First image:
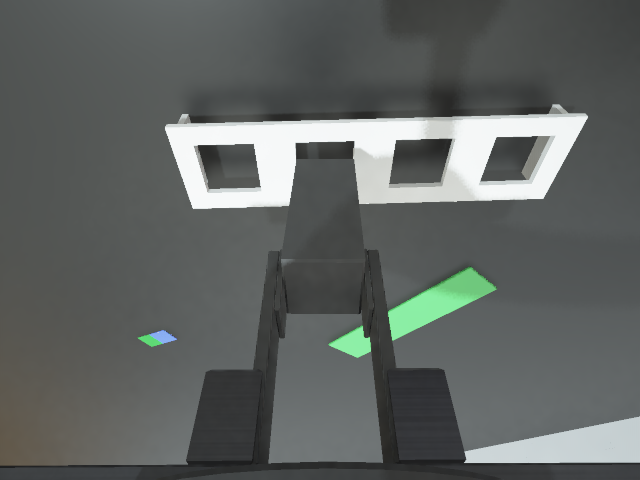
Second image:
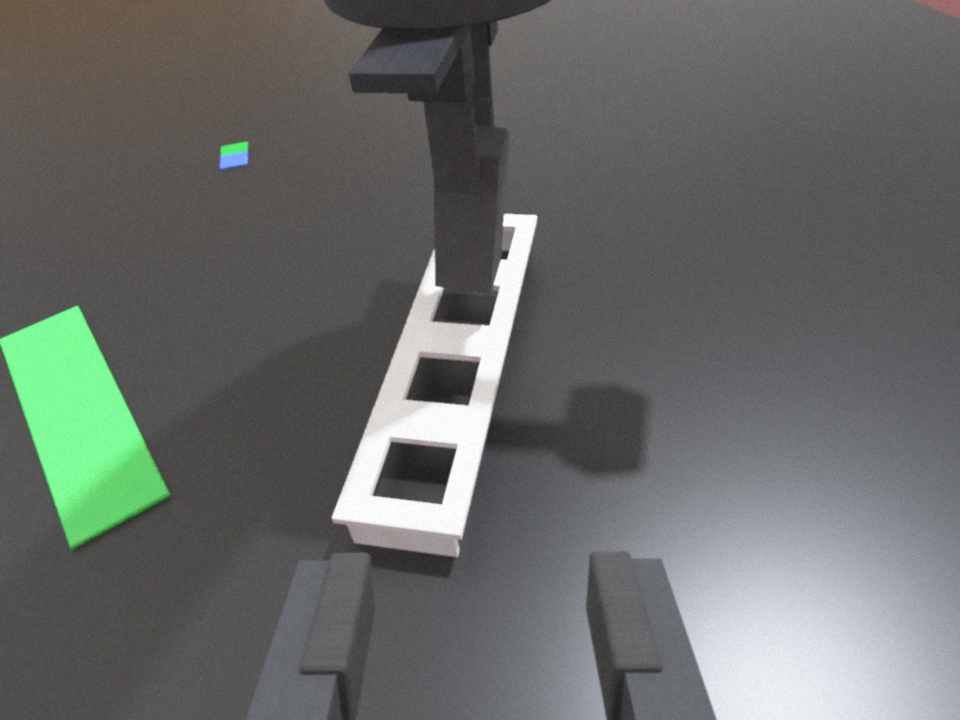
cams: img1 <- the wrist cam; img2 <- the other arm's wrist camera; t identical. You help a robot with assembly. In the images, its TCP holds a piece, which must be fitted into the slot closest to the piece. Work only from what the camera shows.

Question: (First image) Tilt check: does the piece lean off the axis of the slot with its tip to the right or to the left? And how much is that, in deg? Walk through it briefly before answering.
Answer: Tip at (325, 183)
50 mm back along its center line: (323, 258)
If it were straight, that would be at (330, 269)
The difference has a component of 6.0 px to the left
At about 2.9 px/mm, that's 6.0 / 2.9 = 2.1 mm
Its rear end leans asin(2.1 / 50) = 2° that way, so its tip points to the right
=> right, 2°
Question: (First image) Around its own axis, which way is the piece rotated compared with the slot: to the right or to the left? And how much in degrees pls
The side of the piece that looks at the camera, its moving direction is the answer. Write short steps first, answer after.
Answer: Across its tip, its midline runs from (299, 183) to (351, 183)
Matched to the slot, that would run from (299, 183) to (351, 183)
So it's rolled about 0°
=> 0°
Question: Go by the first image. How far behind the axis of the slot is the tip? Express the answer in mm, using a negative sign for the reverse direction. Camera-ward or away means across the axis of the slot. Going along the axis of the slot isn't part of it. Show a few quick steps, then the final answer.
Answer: The first image: tip at (325, 183), slot at (325, 167)
The second image: tip at (468, 274), slot at (465, 303)
Let g be the gap along the axis, d the offset away from the first image's camera, and s the offset to the right in the first image
s ≈ -0.3 mm
In the first image it looks 7.0 mm out along the axis: 0.57 g + 0.82 d = 7.0
In the second image it looks 2.7 mm across the axis (right is positive): -0.97 d - 0.24 s = 2.7
Solving: g = 16.2 mm, d = -2.7 mm
=> -2.7
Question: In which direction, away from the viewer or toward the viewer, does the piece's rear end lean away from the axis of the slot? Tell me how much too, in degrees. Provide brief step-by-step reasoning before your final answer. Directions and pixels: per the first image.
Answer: If it were straight, the piece would be seen about 37° from end-on
It's seen about 30° from end-on
Its rear end leans 37 - 30 = 7° toward the viewer, so its tip points away from the viewer
=> toward, 7°
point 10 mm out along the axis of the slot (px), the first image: (325, 179)
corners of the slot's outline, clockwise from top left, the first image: (294, 142), (355, 141), (352, 189), (298, 190)
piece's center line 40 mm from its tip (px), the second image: (471, 195)
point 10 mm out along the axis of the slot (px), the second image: (463, 286)
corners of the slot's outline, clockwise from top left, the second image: (443, 281), (500, 285), (490, 326), (429, 321)
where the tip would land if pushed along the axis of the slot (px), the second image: (471, 302)
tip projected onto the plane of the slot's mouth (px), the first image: (324, 162)
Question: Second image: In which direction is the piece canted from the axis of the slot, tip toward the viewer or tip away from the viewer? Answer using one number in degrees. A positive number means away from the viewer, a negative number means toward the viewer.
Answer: -1
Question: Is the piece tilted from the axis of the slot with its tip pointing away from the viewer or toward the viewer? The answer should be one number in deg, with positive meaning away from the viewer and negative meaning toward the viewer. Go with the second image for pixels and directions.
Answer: -1
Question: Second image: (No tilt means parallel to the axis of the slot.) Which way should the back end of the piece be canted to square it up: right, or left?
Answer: It should be canted left.
